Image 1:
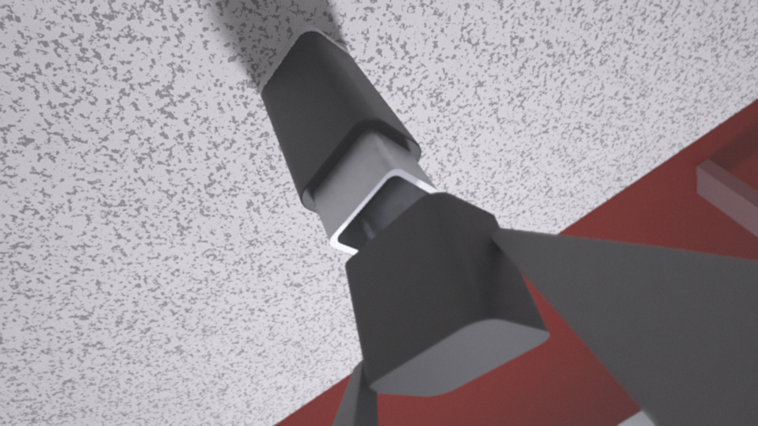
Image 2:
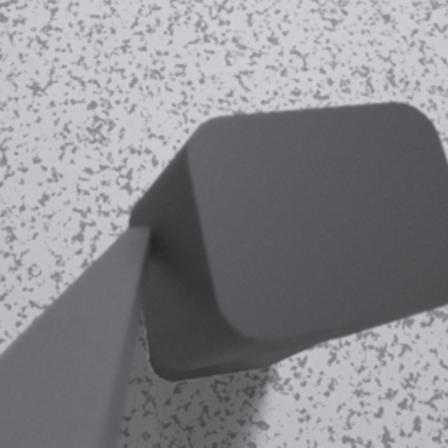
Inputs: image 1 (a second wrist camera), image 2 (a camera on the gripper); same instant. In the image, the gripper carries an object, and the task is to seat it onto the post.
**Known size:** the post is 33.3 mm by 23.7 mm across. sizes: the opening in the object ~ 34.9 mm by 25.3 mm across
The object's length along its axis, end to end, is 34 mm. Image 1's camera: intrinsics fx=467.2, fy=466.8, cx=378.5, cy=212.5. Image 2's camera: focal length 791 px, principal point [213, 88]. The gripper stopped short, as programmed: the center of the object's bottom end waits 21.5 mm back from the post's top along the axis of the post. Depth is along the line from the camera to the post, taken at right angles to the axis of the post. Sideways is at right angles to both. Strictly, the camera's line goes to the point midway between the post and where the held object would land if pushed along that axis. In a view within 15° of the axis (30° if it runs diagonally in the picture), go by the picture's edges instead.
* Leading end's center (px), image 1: [419, 243]
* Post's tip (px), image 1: [385, 218]
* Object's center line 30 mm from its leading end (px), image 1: [452, 348]
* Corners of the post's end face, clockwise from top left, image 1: [394, 165], [444, 194], [378, 263], [325, 244]
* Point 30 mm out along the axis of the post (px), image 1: [425, 289]
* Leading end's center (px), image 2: [247, 265]
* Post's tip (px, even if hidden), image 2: [266, 255]
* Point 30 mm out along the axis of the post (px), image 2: [297, 217]
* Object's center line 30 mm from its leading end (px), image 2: [326, 216]
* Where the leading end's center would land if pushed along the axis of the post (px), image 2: [231, 287]
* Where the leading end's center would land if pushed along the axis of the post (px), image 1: [390, 195]
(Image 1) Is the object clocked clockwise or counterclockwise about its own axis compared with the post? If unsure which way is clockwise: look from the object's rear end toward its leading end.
Counterclockwise
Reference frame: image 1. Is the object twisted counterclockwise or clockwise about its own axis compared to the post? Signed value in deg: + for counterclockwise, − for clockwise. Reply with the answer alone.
+4
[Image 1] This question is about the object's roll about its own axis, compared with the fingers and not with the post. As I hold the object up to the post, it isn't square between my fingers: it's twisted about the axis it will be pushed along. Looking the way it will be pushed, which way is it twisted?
Counterclockwise
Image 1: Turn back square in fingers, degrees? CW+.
+13°
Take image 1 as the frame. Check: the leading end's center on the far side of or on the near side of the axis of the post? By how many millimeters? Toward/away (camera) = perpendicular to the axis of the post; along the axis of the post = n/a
Near side, 7.8 mm
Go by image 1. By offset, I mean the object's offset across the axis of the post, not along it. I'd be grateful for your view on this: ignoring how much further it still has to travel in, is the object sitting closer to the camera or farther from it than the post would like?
closer
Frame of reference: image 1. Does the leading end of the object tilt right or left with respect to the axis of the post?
Right
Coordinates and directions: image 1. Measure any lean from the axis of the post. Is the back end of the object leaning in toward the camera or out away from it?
away
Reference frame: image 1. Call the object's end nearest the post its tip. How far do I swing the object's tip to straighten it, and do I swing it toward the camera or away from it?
6°, away from the camera
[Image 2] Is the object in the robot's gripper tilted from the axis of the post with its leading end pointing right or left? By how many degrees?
Left, 12°
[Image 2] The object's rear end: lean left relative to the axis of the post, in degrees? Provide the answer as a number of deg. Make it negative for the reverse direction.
-12
